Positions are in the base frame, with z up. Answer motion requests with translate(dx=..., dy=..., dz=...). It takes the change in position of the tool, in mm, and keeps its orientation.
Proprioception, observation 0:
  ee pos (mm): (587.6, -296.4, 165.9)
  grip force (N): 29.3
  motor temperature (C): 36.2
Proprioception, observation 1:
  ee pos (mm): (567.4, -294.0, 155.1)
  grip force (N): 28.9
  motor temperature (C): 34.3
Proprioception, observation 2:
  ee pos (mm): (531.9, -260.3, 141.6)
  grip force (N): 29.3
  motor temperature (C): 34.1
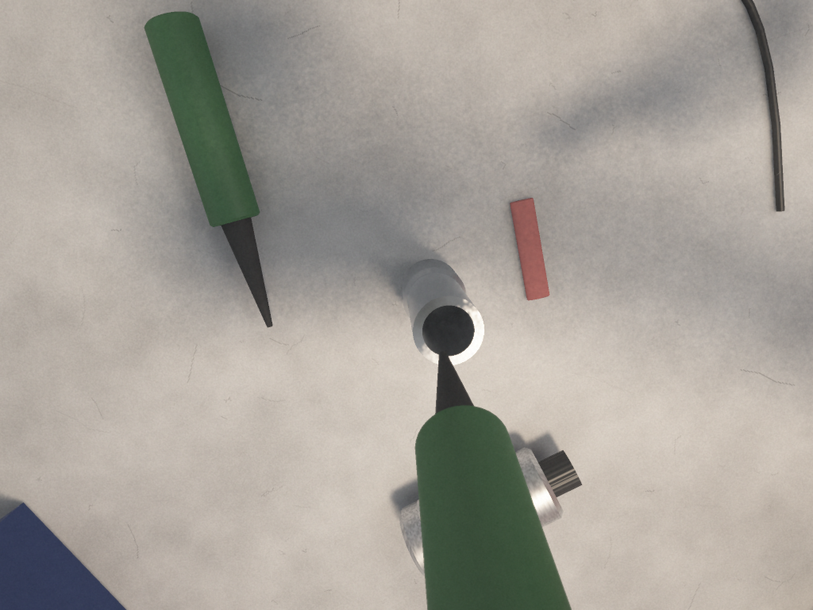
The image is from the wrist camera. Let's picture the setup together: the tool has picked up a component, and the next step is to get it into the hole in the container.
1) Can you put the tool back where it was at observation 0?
translate(dx=55.7, dy=-36.1, dz=24.3)

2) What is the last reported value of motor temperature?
34.1 C
